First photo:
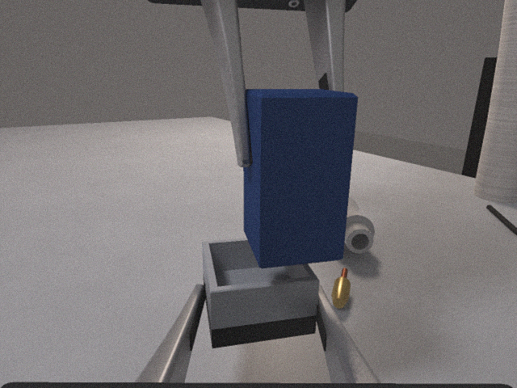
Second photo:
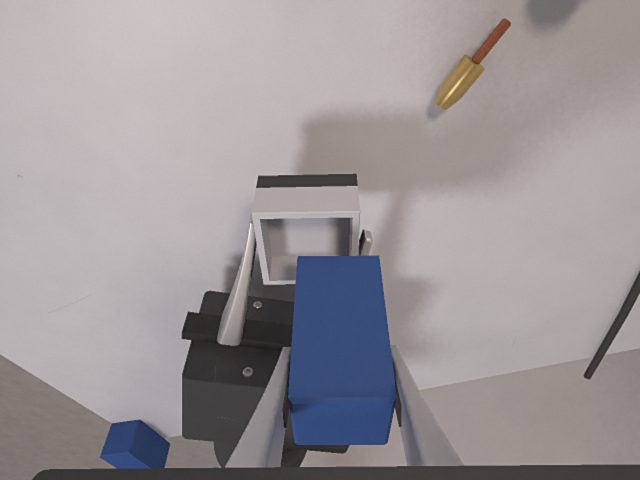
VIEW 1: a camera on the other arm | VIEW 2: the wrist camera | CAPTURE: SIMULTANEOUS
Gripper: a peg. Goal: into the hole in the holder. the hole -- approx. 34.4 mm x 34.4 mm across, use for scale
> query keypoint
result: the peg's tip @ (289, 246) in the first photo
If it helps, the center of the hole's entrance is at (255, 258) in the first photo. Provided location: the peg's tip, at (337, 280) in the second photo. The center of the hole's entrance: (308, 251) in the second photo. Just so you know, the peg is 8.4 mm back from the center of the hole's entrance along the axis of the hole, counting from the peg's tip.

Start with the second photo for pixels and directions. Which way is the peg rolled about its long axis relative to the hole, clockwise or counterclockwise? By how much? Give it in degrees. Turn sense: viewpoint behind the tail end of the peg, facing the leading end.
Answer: 0.3° clockwise
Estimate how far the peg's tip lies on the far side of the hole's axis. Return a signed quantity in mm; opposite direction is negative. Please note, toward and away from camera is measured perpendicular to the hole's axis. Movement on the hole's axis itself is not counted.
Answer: 8.0
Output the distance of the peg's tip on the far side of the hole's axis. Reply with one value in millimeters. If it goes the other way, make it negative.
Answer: 8.0
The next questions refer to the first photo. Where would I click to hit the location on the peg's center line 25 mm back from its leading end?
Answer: (291, 184)
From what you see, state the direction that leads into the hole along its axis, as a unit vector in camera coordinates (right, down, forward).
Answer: [-0.02, 0.95, 0.31]
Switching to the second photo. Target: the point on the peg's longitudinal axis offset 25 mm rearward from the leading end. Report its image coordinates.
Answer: (339, 334)
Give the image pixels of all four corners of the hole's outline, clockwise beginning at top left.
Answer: (259, 219), (352, 217), (350, 279), (269, 280)
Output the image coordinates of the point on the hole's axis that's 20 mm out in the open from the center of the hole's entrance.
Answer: (307, 290)
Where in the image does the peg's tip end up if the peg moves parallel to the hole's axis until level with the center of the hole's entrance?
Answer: (337, 265)
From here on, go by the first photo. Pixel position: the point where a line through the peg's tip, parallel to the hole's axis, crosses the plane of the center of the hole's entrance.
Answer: (288, 265)
